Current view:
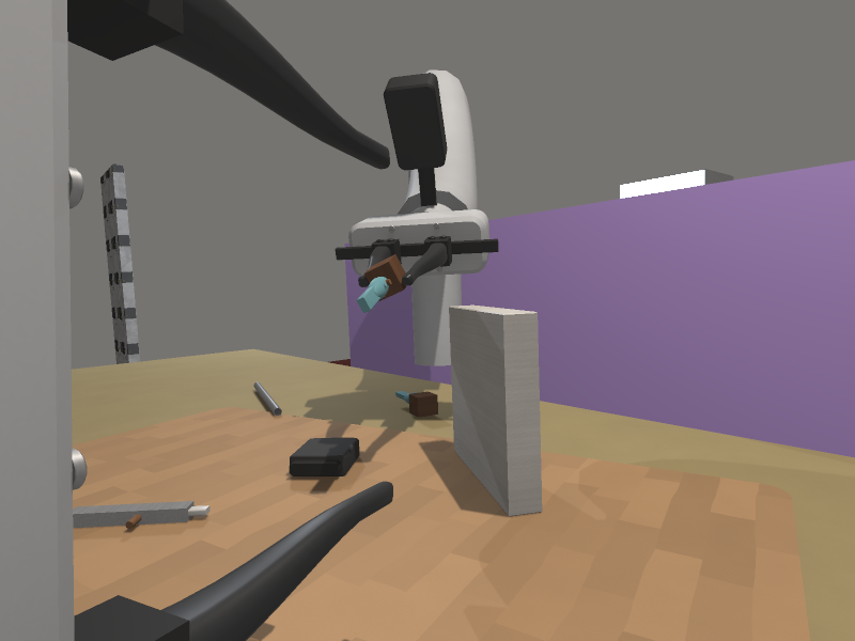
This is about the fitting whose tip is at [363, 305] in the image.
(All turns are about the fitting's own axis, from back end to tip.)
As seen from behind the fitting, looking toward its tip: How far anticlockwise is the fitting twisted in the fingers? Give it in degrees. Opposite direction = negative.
-23
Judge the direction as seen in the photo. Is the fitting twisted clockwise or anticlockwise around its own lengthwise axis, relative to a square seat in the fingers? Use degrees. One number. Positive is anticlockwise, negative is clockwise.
+23
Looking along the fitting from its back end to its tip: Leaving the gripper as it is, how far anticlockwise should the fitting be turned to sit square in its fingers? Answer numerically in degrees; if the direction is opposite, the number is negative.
+23
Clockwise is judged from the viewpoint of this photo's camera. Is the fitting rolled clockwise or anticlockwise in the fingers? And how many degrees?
anticlockwise, 23 deg
